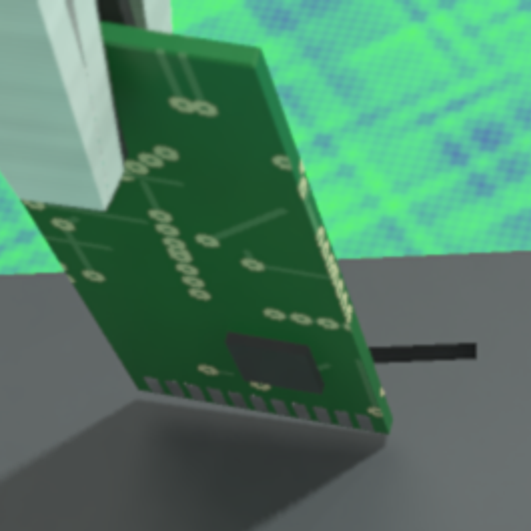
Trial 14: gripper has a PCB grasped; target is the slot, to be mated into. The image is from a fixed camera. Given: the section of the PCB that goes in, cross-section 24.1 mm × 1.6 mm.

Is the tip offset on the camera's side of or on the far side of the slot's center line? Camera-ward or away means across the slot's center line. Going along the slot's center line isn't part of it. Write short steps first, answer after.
Tip at (265, 405), slot at (347, 356)
Gap along the axis ≈ 2.5 mm
Pushed straight in, it lands at (269, 421)
Its miss has a component of 46.5 px towards the camera
Scale that way ≈ 8.21 px/mm
Offset = 46.5 / 8.21 = 5.7 mm
Answer: Camera's side
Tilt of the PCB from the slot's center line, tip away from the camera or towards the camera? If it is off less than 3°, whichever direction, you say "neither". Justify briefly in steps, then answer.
If it were straight, the PCB would be seen about 40° from end-on
It's seen about 25° from end-on
Its upper end leans 40 - 25 = 15° towards the camera, so its tip points away from the camera
Answer: Away
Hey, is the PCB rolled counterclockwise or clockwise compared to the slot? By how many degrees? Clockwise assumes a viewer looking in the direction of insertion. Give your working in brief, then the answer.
Across its tip, its midline runs from (141, 383) to (391, 427)
Matched to the slot, that would run from (136, 411) to (395, 398)
So it's rolled about 14° clockwise
Answer: 14° clockwise
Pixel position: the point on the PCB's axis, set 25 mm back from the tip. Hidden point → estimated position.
(207, 286)
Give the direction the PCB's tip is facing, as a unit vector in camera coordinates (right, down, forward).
[0.06, 0.30, 0.95]
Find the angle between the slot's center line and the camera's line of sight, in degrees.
41
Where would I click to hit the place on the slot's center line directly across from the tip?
(344, 339)
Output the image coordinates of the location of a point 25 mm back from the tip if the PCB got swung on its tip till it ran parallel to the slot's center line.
(215, 217)
